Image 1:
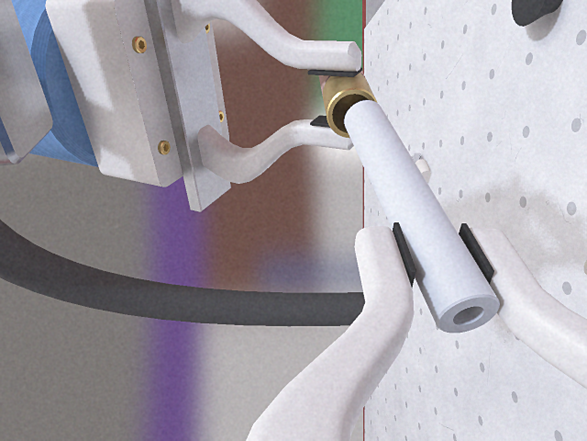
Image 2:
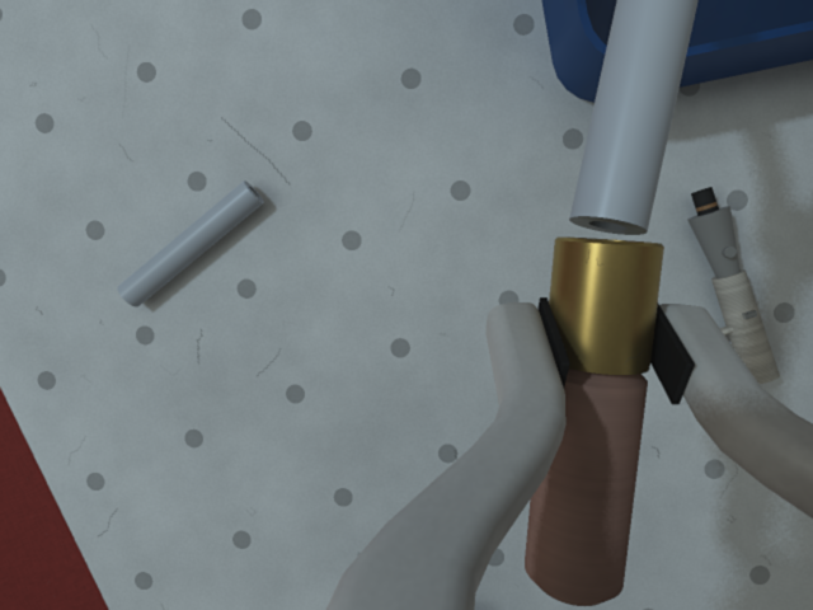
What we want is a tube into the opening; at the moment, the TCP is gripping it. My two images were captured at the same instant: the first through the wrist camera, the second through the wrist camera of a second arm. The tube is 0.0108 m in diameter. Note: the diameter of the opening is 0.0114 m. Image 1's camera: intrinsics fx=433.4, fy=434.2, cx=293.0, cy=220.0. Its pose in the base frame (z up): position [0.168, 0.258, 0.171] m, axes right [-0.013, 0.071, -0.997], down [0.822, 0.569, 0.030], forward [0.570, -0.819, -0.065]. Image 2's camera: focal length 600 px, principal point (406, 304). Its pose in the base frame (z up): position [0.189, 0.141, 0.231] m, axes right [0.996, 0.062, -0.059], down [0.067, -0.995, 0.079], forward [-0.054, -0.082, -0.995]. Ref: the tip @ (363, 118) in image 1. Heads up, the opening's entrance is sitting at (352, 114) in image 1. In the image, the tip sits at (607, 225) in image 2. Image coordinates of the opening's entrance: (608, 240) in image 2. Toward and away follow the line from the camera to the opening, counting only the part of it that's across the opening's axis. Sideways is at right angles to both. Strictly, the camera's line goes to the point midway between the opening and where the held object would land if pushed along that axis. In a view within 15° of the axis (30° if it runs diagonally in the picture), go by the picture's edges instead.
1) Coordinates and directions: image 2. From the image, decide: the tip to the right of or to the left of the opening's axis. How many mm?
0 mm

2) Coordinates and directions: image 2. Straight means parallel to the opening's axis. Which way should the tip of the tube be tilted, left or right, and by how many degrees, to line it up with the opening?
Right, 6 degrees

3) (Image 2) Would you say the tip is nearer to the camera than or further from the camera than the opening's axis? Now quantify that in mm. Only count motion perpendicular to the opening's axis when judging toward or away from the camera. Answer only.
3 mm further

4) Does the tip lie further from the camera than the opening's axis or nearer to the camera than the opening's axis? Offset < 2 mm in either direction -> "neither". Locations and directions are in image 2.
Further

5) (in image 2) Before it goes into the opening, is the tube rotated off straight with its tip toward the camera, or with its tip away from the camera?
It's rotated with its tip toward the camera.

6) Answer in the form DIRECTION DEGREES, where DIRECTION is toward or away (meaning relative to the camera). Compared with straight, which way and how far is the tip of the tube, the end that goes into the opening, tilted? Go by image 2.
toward 11
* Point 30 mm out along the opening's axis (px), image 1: (369, 165)
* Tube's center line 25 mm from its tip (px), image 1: (393, 173)
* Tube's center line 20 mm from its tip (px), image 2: (637, 88)
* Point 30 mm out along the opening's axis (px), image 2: (632, 10)
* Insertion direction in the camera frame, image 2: [-0.06, 0.99, 0.14]
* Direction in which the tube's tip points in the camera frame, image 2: [-0.21, 0.98, 0.00]
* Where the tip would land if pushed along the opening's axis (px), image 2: (606, 239)
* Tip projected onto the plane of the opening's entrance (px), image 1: (362, 115)

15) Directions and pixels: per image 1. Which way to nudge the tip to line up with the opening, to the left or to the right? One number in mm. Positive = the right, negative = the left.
-2

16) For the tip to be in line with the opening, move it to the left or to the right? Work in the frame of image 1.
Left

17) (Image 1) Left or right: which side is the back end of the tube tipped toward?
Right
